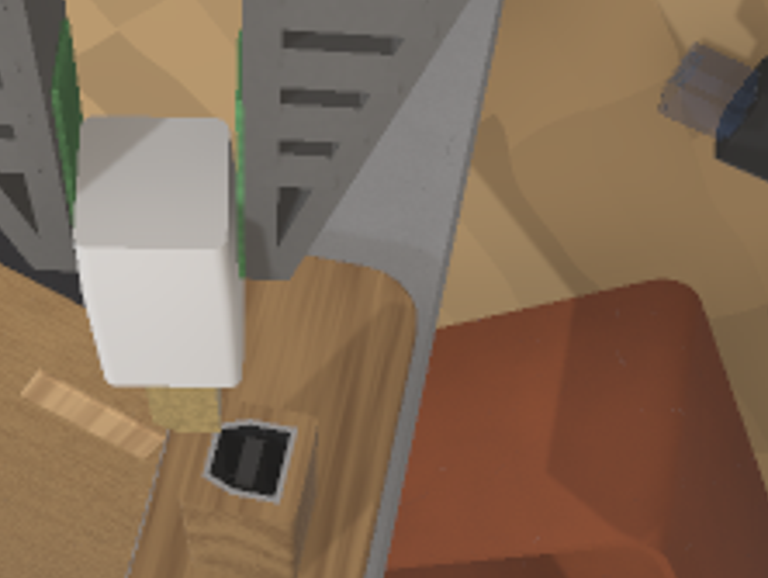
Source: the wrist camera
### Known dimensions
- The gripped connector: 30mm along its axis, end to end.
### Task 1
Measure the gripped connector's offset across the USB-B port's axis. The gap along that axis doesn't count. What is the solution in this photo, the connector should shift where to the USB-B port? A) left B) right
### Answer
B
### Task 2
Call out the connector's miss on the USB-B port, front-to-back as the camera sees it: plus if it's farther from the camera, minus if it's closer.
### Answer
+2.1 mm
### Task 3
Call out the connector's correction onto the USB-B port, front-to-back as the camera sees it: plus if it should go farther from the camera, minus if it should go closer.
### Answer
-2.1 mm
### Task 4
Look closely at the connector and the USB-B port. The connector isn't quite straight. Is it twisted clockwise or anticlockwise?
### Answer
anticlockwise
